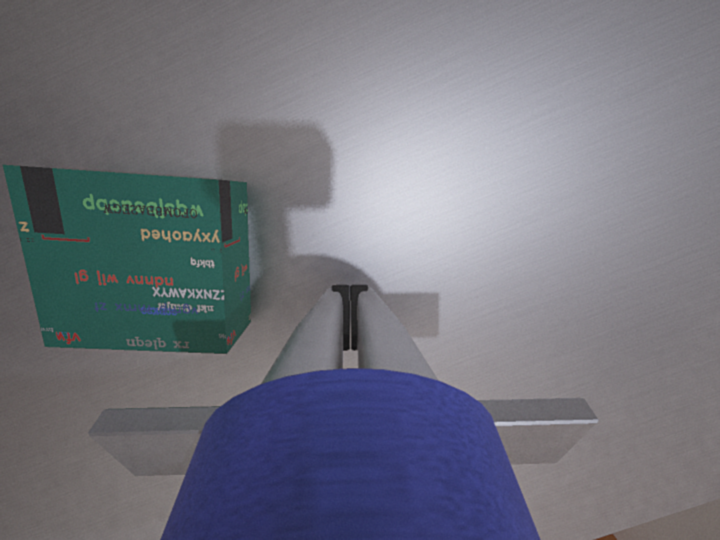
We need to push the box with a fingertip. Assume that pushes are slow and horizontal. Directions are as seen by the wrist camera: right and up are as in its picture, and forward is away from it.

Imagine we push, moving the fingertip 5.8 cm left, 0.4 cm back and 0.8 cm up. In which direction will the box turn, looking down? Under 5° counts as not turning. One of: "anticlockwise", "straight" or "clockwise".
straight

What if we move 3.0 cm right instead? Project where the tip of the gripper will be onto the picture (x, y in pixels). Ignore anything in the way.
(426, 292)

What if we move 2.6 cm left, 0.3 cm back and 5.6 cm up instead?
(283, 149)
